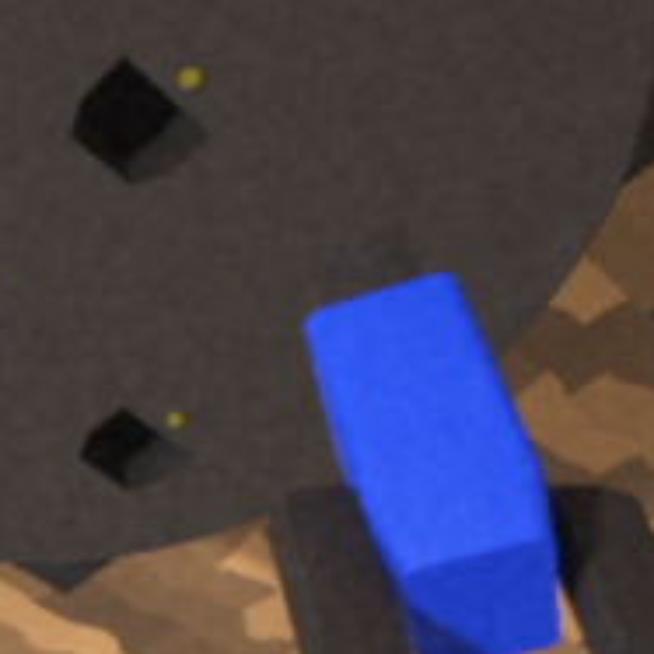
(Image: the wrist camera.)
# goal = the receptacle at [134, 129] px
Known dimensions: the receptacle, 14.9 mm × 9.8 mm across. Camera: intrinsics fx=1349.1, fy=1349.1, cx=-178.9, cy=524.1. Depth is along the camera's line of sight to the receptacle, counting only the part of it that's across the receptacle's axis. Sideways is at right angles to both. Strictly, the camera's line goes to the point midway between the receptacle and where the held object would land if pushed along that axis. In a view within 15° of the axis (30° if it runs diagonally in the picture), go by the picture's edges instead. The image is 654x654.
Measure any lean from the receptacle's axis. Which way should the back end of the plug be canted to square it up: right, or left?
It should be canted right.
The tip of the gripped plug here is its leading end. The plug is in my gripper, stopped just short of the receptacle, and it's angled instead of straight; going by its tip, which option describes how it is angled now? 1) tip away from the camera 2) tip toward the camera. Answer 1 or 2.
2
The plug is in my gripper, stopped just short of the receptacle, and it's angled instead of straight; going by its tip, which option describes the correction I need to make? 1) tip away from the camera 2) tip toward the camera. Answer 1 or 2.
1
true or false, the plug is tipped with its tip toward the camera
true
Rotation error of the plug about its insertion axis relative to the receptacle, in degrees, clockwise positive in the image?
+24.6
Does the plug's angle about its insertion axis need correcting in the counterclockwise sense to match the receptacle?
Yes.
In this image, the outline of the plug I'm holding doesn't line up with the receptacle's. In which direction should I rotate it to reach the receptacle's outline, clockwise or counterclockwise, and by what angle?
Counterclockwise, 24.6°.
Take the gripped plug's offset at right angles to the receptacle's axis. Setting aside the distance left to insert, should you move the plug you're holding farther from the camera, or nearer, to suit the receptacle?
Nearer
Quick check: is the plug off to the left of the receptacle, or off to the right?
It's off to the right.
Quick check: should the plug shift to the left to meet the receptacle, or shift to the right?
It should shift to the left.
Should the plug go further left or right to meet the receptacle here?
left
